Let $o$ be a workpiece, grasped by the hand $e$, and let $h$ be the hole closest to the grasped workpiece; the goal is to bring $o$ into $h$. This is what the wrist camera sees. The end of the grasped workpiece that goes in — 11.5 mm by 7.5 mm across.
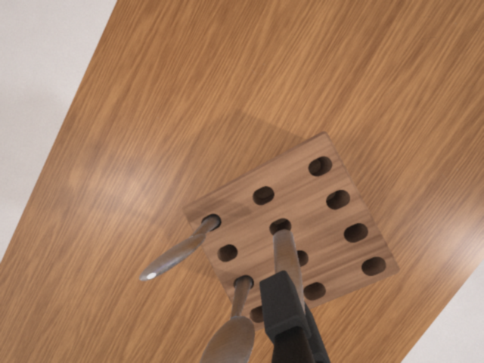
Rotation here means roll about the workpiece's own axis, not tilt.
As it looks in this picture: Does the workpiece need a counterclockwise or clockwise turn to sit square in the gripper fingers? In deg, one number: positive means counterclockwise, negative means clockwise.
8
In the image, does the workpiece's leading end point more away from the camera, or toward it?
away
